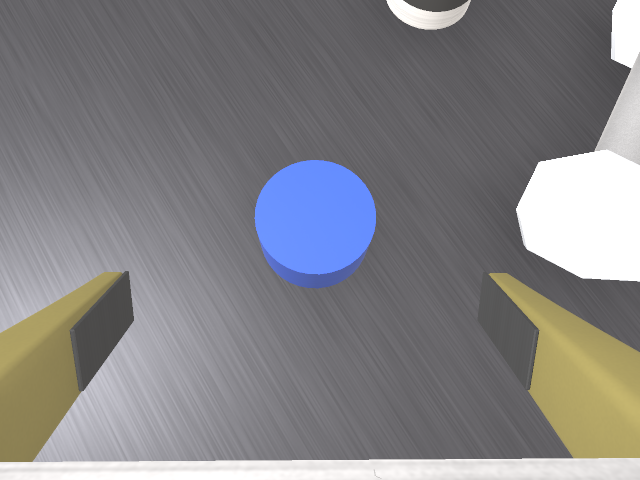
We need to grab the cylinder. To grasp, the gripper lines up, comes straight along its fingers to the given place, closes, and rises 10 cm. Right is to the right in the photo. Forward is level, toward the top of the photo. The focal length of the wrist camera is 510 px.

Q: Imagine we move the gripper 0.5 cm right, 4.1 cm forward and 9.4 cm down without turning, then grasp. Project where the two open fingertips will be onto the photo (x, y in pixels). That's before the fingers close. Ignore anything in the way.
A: (211, 251) and (422, 252)

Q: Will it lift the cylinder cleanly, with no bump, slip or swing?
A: Yes.

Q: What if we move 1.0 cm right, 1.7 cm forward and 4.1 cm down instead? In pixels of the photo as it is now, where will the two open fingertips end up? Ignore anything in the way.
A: (195, 273) and (466, 274)

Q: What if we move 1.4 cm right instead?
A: (177, 296) and (523, 296)

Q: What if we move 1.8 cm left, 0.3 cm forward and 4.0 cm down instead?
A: (119, 308) and (399, 309)

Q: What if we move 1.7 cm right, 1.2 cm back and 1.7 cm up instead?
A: (171, 328) and (569, 328)

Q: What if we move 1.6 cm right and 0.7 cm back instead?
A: (182, 318) and (533, 318)
